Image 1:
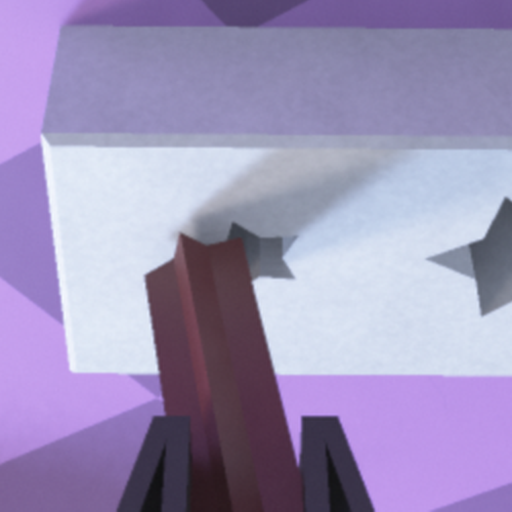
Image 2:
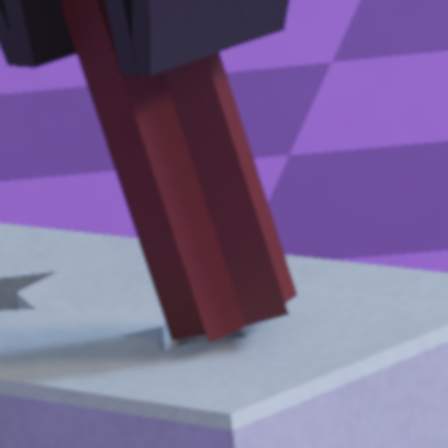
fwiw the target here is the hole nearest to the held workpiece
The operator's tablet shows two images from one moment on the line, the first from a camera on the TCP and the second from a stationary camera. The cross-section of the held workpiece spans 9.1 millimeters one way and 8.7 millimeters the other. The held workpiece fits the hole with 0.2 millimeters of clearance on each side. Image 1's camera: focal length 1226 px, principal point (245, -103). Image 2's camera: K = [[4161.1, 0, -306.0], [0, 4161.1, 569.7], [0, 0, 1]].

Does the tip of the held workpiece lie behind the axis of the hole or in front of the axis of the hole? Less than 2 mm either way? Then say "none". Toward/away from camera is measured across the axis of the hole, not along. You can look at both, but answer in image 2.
in front
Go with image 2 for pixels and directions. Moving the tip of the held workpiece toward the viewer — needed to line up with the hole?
no
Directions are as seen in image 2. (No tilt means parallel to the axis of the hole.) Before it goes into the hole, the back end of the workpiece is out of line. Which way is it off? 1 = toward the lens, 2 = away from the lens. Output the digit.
2
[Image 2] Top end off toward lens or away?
away
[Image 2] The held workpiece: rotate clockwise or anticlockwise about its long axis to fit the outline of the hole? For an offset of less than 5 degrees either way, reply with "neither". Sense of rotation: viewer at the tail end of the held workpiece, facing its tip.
neither
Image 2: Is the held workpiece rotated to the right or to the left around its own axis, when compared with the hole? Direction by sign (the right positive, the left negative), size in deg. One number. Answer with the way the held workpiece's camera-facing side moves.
0.6
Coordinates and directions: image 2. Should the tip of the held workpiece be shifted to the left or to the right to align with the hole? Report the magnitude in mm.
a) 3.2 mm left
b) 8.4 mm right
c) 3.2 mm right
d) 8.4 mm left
a
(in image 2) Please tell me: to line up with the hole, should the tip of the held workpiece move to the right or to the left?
left
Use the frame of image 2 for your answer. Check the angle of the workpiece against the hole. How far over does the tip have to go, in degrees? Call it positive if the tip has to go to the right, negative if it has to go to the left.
-11.3°
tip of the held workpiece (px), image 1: (198, 266)
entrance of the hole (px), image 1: (250, 257)
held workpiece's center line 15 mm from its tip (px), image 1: (227, 412)
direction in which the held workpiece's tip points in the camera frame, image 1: [-0.19, -0.50, 0.85]
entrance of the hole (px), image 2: (192, 329)
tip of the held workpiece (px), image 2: (238, 321)
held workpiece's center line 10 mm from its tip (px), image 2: (193, 182)
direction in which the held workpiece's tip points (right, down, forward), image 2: [0.33, 0.92, 0.21]
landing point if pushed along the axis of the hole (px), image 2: (240, 336)
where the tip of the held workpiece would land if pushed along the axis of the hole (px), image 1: (198, 256)
